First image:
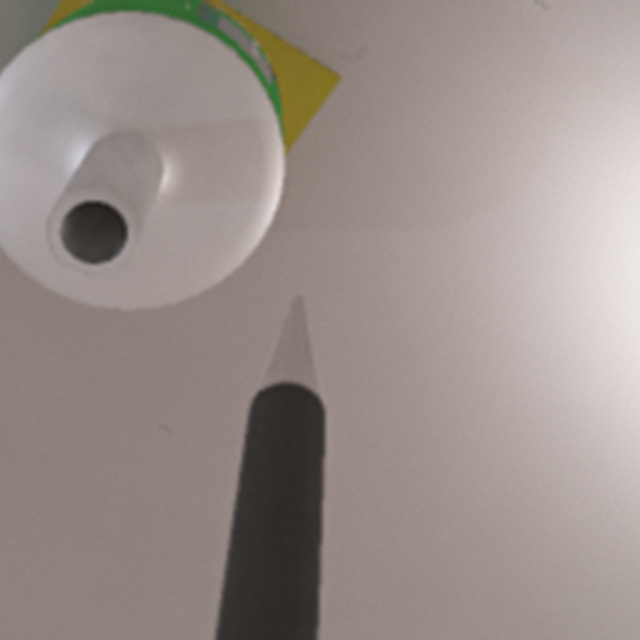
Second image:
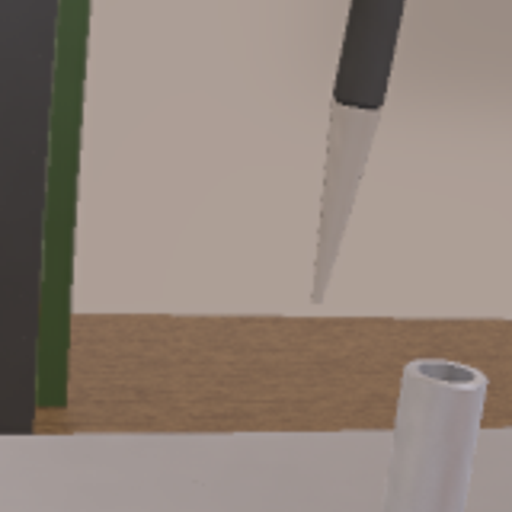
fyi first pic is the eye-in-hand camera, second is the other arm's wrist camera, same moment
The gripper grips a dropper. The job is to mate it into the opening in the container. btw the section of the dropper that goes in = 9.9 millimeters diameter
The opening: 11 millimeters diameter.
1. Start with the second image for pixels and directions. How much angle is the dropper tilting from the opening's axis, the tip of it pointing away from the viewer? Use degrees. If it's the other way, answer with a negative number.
0

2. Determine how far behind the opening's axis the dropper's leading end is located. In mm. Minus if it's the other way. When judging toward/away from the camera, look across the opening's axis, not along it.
21.6

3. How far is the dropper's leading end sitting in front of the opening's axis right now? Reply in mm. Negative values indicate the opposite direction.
-21.6

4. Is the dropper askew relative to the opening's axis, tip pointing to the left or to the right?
left

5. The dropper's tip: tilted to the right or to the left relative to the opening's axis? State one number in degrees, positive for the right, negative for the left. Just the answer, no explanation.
-3
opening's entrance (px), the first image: (94, 232)
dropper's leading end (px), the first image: (297, 300)
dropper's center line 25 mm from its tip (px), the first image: (291, 365)
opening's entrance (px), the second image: (446, 372)
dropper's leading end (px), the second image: (316, 303)
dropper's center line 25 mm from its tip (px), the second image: (341, 181)
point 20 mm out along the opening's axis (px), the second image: (463, 267)
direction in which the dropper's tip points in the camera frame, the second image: [-0.20, 0.95, 0.26]
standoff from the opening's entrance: 3.5 mm
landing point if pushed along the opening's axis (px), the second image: (314, 320)
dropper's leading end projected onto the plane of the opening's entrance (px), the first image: (297, 292)
